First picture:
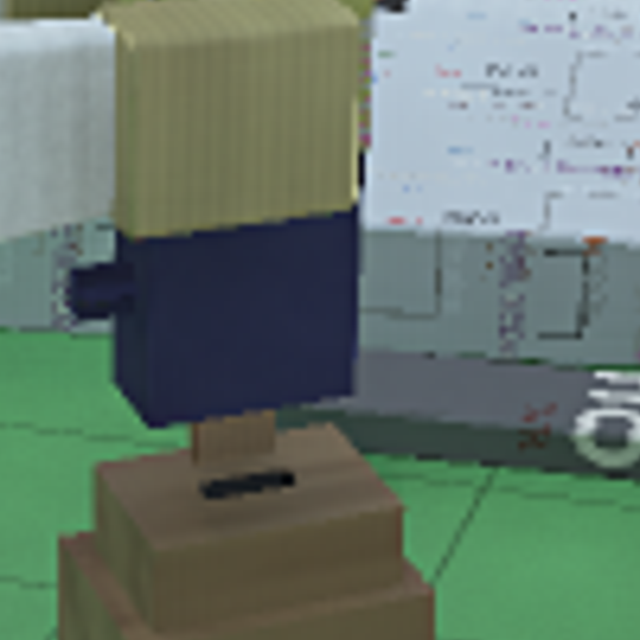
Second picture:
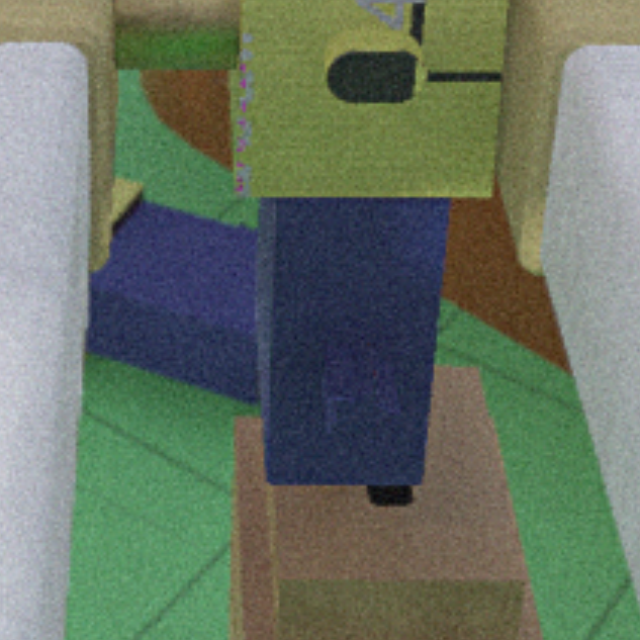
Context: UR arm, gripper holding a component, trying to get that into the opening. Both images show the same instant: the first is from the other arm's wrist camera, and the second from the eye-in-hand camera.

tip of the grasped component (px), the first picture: (231, 454)
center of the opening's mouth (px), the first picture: (247, 484)
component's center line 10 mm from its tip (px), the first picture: (234, 334)
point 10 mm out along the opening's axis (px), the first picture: (251, 362)
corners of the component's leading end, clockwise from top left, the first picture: (186, 456), (266, 442), (275, 453), (195, 467)
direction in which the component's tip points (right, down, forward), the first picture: [-0.06, 0.98, 0.21]
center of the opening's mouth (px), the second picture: (386, 465)
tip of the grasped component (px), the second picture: (329, 456)
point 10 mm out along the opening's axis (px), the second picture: (395, 347)
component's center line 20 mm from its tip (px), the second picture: (345, 209)
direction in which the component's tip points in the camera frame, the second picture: [-0.01, 0.88, 0.47]
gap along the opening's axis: 0.7 mm
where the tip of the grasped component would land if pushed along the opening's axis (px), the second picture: (329, 464)
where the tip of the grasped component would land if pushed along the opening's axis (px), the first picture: (231, 463)
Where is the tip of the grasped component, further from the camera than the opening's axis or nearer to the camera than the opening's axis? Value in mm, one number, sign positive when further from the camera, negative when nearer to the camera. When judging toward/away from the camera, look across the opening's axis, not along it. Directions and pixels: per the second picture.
-0.5
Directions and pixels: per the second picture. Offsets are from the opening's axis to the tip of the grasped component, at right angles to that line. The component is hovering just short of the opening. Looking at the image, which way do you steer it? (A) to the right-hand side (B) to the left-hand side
A
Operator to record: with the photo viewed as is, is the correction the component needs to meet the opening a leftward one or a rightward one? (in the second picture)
Rightward
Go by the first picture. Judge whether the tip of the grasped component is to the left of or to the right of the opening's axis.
left
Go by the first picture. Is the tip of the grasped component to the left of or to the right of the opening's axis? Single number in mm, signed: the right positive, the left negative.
-1.3
